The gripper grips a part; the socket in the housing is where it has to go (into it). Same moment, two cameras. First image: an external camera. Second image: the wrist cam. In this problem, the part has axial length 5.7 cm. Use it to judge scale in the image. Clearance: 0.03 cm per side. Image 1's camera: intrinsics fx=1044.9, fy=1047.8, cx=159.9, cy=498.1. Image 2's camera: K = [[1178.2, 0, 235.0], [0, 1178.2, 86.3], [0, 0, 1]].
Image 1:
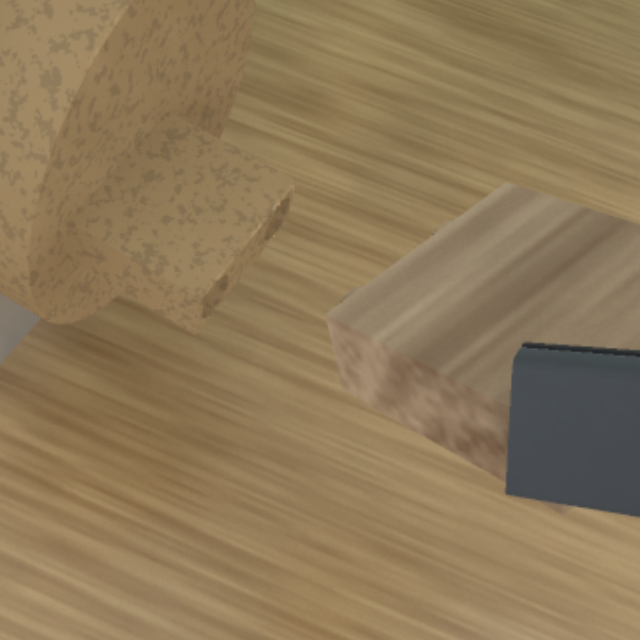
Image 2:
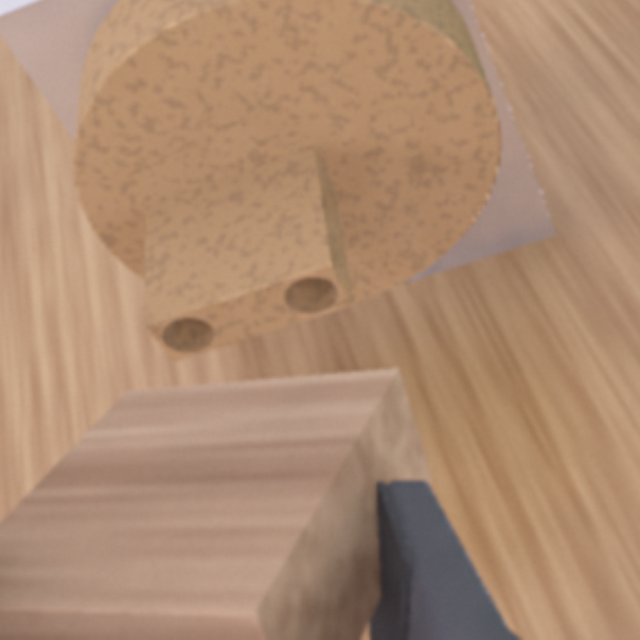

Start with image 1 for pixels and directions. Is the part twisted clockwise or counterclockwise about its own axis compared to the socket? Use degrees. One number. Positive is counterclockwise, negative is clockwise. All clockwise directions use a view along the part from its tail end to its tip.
0
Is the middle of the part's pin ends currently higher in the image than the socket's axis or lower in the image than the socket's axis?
higher
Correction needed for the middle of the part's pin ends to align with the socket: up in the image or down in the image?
down
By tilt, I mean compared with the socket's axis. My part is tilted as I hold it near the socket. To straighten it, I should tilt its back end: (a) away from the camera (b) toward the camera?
a
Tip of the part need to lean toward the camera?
Yes
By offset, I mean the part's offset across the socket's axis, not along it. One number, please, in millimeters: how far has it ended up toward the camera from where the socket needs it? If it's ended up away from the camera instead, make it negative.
+0.8 mm
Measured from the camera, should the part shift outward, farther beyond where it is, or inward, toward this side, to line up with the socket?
Outward
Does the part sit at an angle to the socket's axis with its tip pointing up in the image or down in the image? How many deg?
3 degrees down
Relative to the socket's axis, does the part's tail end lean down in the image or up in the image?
up
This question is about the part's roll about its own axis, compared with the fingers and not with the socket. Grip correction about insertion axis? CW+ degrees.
+21°
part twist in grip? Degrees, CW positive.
-21°
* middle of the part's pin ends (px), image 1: (398, 274)
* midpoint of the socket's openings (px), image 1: (246, 257)
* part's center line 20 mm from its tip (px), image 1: (478, 309)
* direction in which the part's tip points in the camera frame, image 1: [-0.56, -0.46, 0.69]
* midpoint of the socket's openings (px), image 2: (249, 315)
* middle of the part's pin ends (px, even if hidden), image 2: (288, 410)
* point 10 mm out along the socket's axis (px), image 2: (252, 360)
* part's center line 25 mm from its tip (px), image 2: (220, 506)
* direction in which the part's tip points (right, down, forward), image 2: [0.41, -0.28, 0.87]
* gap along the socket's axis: 28.1 mm
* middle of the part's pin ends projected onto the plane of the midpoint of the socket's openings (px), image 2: (275, 275)
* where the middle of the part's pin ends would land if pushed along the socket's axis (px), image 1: (273, 206)
